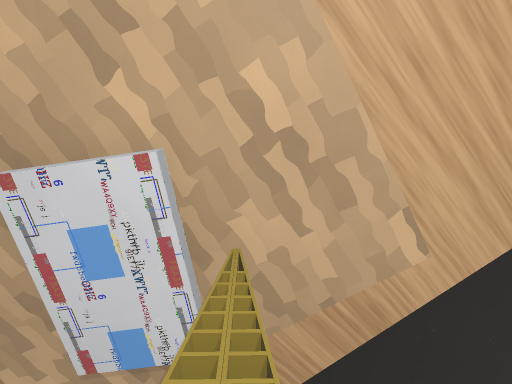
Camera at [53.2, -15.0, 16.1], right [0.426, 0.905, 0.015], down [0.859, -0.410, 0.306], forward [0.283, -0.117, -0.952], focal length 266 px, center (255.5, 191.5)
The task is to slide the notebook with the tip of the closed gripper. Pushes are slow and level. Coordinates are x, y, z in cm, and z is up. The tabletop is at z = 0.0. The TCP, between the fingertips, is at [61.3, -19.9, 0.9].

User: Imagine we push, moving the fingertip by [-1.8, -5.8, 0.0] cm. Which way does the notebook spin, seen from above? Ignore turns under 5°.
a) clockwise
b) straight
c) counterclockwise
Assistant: b
